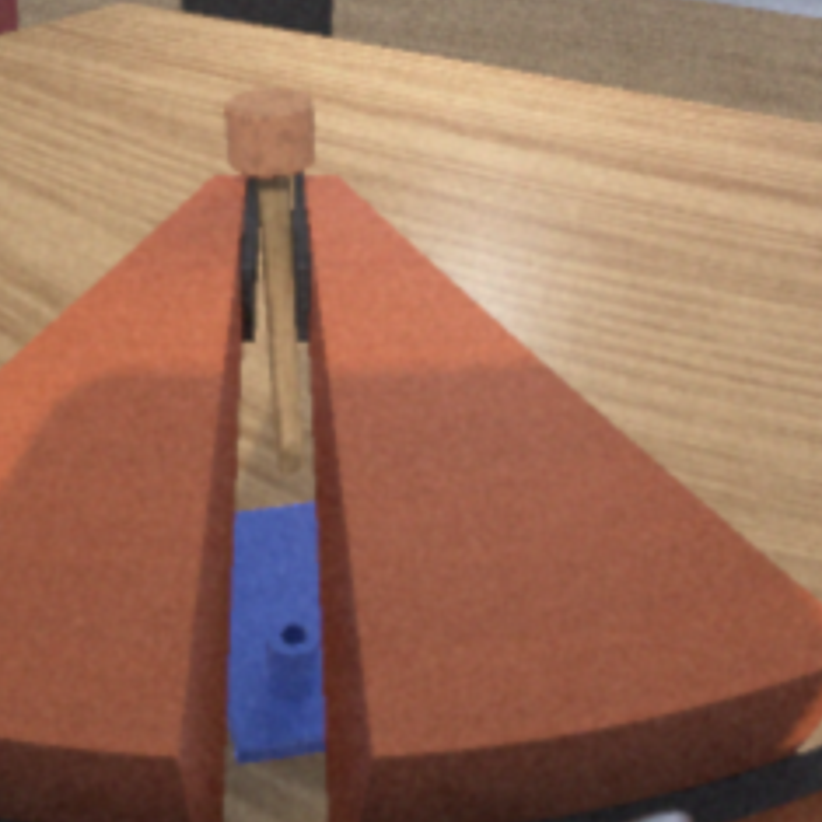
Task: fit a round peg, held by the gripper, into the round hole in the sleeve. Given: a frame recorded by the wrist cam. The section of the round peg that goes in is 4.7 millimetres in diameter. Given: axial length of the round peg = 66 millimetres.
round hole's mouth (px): (293, 634)
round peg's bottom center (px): (290, 466)
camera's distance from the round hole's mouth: 18.5 cm
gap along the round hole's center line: 46.9 mm
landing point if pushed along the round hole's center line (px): (287, 620)
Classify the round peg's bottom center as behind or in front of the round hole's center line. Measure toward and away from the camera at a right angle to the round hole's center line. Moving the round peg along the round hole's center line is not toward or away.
behind
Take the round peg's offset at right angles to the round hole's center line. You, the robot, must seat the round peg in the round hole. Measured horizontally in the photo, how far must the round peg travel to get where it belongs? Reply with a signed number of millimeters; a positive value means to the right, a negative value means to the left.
+1.2 mm
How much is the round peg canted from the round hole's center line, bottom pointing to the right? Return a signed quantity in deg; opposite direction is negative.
3
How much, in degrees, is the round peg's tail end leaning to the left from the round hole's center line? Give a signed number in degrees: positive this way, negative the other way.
3
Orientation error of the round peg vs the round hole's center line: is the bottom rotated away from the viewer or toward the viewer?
toward
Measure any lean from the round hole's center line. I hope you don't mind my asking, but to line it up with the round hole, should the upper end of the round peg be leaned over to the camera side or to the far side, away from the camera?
Camera side
